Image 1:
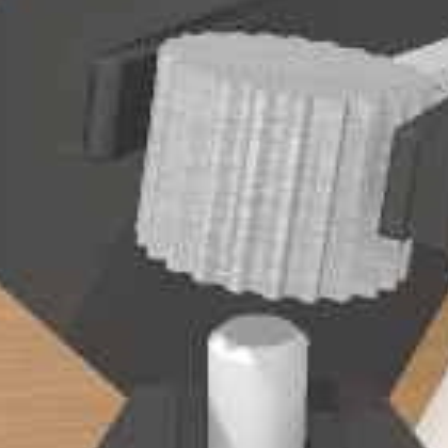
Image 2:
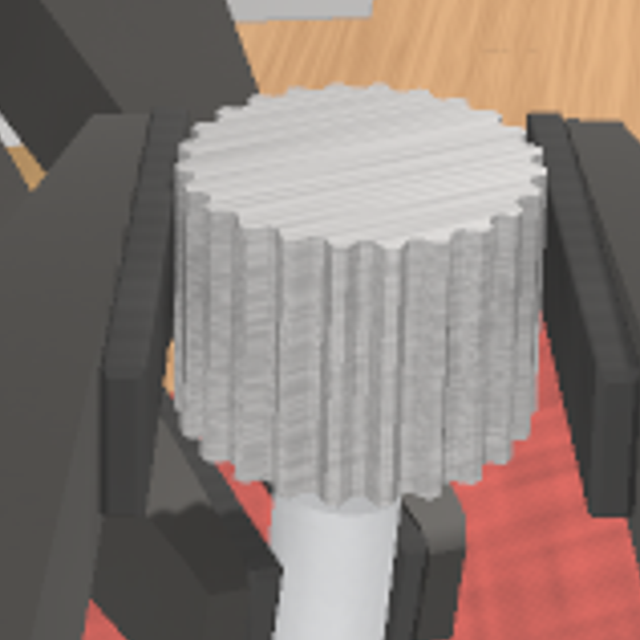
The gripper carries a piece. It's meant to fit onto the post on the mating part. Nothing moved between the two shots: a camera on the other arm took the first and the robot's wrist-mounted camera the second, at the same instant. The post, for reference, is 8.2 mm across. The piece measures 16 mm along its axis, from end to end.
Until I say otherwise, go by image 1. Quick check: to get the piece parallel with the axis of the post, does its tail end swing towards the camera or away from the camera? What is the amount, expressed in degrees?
2.5° towards
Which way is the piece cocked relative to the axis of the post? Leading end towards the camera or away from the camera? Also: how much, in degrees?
2.5° towards
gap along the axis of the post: 6.3 mm
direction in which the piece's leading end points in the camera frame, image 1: [-0.14, 0.97, 0.20]
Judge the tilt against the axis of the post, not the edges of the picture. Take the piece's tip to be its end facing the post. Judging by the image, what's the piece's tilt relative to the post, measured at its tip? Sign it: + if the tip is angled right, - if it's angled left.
-6.7°
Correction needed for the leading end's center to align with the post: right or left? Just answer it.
left
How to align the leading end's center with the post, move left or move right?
left
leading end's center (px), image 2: [355, 393]
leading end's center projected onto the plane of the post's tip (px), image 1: [270, 318]
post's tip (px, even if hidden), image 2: [341, 465]
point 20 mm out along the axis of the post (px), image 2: [377, 167]
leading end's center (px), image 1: [272, 248]
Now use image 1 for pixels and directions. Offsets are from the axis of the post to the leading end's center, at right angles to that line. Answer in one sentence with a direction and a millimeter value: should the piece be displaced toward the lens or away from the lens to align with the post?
It should be displaced 2.5 mm toward the lens.
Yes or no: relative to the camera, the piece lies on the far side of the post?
Yes
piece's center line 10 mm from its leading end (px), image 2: [359, 246]
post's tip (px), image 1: [258, 330]
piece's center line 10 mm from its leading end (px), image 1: [289, 133]
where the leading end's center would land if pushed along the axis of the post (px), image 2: [343, 488]
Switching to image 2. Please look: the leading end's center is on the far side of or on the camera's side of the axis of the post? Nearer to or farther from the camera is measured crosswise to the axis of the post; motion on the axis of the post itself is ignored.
camera's side
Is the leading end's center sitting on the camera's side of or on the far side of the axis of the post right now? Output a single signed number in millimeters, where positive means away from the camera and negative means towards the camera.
-2.7
